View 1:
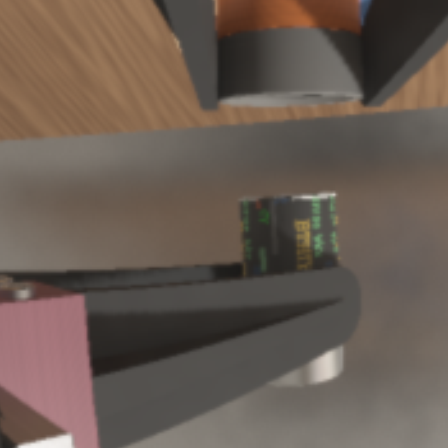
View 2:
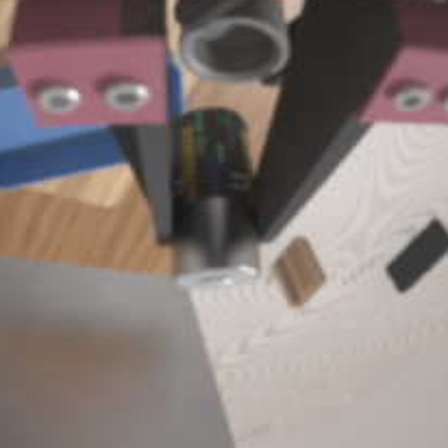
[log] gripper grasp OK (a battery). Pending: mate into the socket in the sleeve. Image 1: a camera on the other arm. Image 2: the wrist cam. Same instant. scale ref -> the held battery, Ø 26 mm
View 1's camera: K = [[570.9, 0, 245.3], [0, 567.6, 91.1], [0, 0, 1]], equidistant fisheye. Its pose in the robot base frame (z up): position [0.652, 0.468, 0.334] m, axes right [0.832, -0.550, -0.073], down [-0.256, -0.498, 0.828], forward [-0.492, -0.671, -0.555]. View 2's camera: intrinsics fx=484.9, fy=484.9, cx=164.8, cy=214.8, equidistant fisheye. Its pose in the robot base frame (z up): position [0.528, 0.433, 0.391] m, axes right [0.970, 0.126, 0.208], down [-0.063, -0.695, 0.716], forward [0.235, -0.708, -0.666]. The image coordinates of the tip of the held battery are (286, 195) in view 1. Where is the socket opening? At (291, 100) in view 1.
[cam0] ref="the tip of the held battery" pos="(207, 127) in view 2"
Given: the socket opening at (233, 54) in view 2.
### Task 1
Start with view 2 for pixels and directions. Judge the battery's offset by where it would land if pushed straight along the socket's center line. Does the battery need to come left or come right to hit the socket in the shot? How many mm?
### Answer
Right, 8.5 mm
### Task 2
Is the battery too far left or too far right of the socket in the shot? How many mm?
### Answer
Left, 8.5 mm
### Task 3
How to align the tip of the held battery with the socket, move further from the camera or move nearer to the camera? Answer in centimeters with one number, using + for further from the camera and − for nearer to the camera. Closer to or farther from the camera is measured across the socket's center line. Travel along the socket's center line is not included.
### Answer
-0.61
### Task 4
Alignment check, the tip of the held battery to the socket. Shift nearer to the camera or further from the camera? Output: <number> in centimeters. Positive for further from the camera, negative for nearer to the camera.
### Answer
-0.61
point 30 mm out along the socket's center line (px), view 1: (293, 218)
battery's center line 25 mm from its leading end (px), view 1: (291, 285)
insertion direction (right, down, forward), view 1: [-0.02, -0.99, 0.10]
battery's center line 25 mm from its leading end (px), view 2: (212, 199)
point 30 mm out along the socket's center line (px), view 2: (234, 132)
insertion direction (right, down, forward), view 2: [0.05, -0.95, 0.32]
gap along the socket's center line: 2.49 cm
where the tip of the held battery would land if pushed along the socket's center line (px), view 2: (208, 65)
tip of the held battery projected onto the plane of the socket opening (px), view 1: (284, 104)
